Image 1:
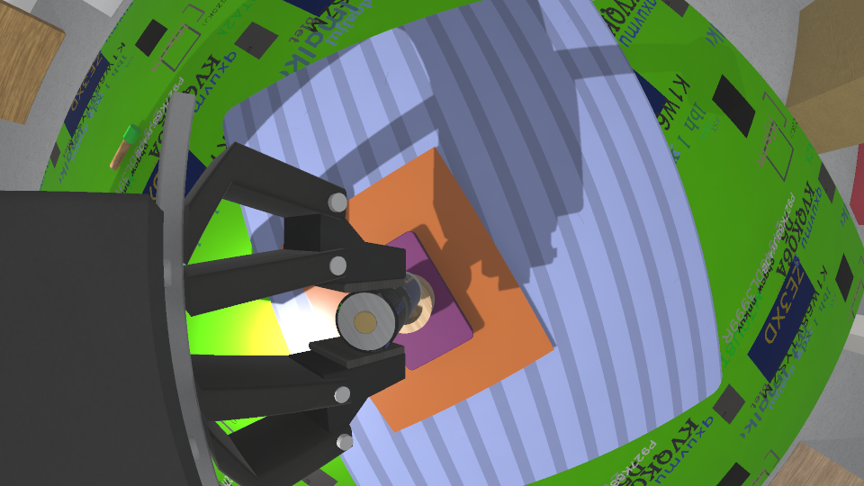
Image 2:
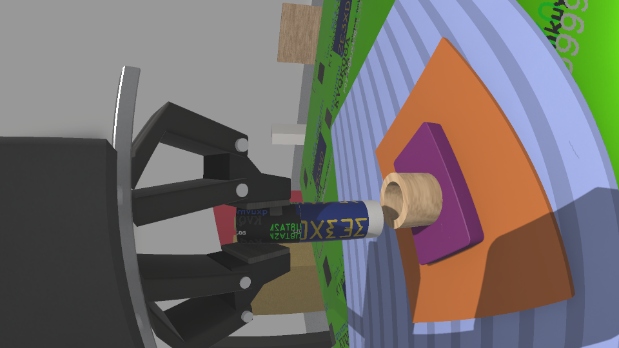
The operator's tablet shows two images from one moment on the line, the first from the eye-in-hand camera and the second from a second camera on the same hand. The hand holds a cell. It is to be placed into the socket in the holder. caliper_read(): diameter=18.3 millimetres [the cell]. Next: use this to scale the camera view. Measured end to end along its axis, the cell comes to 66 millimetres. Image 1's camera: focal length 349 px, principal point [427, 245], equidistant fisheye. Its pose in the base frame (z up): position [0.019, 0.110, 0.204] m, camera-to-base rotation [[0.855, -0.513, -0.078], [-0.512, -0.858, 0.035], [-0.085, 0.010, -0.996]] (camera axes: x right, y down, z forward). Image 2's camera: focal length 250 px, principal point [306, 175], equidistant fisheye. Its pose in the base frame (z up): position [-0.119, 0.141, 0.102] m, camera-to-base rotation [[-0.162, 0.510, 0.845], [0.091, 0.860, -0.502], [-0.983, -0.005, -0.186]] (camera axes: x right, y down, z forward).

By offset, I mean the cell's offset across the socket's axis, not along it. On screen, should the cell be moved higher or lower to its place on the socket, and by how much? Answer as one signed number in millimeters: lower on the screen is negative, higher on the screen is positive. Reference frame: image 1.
-9 mm

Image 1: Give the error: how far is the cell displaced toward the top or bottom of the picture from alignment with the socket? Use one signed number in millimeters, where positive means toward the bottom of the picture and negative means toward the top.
-9 mm

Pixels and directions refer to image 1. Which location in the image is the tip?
[402, 290]

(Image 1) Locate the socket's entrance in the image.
[403, 305]

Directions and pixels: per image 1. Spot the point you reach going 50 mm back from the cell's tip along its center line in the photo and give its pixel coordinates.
[378, 311]

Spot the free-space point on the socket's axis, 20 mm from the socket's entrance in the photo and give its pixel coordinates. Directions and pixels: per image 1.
[396, 314]

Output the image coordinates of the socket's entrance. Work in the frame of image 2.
[392, 200]

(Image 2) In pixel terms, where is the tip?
[375, 218]

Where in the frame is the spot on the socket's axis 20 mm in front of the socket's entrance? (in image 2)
[355, 202]

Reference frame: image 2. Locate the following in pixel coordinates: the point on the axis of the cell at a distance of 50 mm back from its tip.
[271, 223]

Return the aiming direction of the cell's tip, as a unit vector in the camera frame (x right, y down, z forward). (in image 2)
[0.98, 0.00, 0.19]

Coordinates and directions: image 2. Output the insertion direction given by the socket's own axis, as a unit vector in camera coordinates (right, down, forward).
[0.98, 0.00, 0.19]

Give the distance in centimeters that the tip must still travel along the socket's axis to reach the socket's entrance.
0.9 cm

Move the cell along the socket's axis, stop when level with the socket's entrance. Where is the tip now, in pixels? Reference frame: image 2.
[391, 217]

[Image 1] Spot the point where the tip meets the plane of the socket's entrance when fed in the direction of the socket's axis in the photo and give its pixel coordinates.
[405, 288]

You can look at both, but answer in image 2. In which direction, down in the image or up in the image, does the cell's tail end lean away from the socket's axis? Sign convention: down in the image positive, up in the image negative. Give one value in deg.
0
